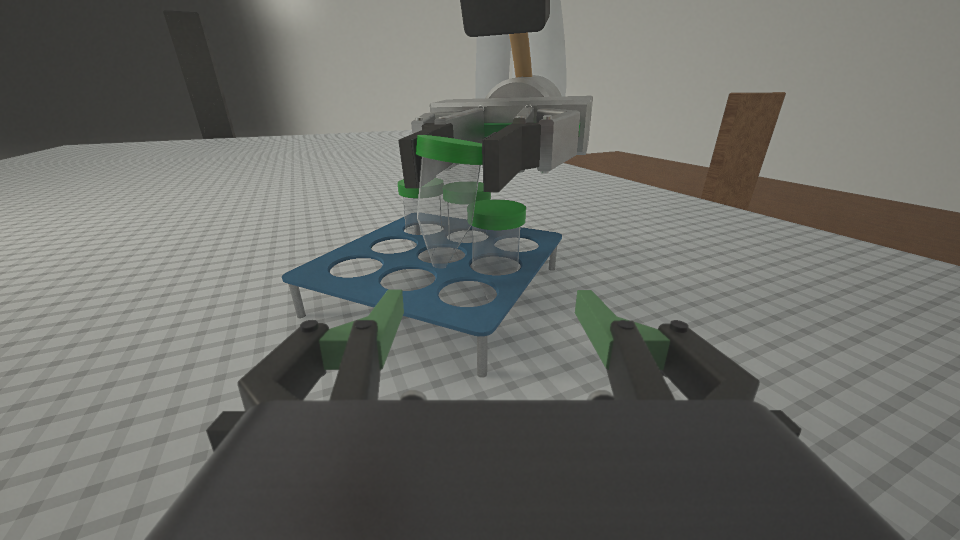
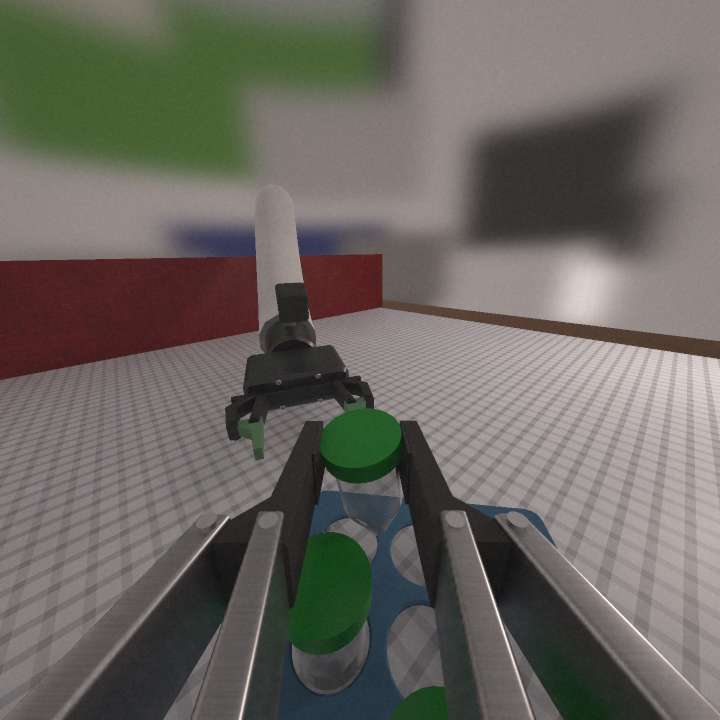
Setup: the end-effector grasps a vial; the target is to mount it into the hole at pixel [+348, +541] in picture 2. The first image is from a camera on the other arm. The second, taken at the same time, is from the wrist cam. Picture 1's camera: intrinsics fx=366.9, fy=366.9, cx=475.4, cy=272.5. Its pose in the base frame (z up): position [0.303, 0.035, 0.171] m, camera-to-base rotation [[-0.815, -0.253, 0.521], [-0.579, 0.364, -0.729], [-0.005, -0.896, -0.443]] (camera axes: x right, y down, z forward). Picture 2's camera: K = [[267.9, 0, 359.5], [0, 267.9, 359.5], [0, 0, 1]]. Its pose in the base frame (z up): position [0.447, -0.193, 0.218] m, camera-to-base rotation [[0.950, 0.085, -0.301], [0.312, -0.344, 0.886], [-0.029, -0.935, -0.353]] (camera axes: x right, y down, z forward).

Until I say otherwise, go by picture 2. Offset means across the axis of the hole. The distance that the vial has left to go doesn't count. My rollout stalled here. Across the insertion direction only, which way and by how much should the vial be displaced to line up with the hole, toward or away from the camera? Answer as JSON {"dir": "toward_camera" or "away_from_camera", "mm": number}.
{"dir": "away_from_camera", "mm": 2}
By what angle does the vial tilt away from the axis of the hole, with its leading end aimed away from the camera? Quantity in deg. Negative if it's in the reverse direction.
6
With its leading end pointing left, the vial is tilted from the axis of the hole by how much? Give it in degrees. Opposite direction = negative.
-7
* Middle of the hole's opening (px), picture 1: (467, 290)
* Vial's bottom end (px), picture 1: (439, 266)
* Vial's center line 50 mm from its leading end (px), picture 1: (450, 170)
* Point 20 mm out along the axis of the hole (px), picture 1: (467, 256)
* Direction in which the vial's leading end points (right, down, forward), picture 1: [-0.15, 0.91, 0.38]
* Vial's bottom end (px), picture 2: (378, 528)
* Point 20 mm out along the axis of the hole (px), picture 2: (346, 514)
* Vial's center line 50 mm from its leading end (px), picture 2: (364, 458)
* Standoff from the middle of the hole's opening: 12 mm
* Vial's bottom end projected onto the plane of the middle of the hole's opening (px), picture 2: (378, 544)
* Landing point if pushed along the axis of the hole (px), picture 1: (440, 285)
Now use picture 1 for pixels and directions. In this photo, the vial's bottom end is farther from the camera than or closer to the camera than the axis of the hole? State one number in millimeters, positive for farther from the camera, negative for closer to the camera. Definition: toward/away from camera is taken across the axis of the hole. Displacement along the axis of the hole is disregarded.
8
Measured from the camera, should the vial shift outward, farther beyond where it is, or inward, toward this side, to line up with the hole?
Inward
